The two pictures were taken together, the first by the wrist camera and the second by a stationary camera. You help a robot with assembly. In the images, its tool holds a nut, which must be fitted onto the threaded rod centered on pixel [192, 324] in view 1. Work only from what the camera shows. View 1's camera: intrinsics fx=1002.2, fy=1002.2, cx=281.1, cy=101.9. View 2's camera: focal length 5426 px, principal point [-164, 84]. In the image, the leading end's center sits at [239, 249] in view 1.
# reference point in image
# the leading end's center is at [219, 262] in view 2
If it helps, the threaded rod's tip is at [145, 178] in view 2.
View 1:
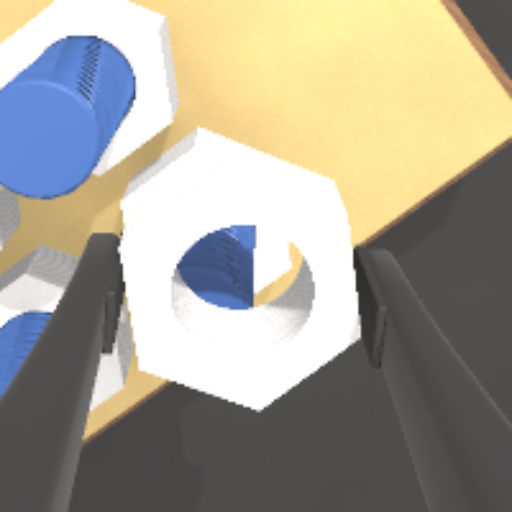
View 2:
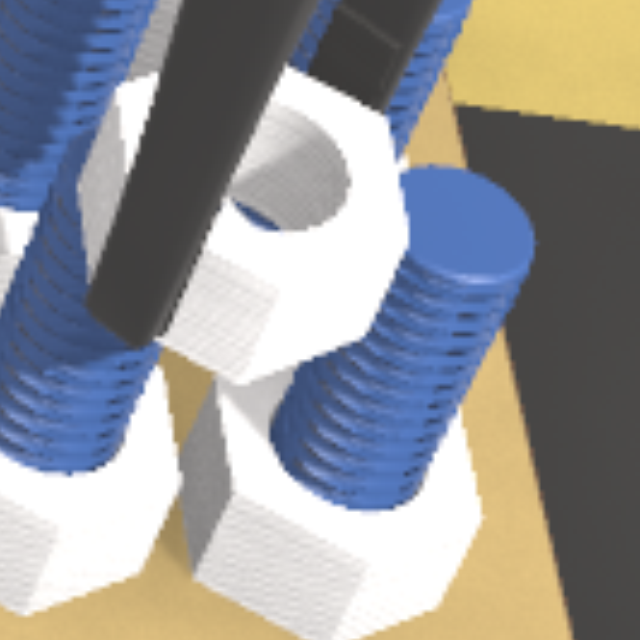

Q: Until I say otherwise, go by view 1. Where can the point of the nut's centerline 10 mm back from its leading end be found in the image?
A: [241, 274]

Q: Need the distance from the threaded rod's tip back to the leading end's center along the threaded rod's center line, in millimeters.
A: 2.4

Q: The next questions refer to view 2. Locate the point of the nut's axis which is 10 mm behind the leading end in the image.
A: [244, 204]

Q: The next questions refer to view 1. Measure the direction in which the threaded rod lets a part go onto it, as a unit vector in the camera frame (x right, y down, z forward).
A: [-0.02, -0.23, 0.97]

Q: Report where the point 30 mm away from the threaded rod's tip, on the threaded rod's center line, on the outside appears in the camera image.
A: [177, 423]

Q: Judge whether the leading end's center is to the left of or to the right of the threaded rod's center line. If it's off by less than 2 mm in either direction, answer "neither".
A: right

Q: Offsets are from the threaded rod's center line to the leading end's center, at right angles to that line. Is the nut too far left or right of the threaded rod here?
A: right

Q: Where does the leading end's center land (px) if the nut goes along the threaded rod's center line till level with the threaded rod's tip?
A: [239, 243]

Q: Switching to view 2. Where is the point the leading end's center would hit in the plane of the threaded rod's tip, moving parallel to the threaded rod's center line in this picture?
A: [213, 276]

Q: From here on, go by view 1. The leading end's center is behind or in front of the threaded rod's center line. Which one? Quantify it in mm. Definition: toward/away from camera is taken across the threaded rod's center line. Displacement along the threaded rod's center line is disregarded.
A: 14.6 mm in front

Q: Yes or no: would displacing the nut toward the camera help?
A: No

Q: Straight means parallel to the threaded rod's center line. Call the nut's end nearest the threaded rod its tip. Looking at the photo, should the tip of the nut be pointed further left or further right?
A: It should be pointed further right.

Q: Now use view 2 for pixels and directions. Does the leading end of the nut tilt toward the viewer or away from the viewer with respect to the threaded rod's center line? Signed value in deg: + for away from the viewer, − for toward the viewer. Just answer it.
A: 3

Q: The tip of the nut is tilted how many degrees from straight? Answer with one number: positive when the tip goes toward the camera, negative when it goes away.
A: -3°
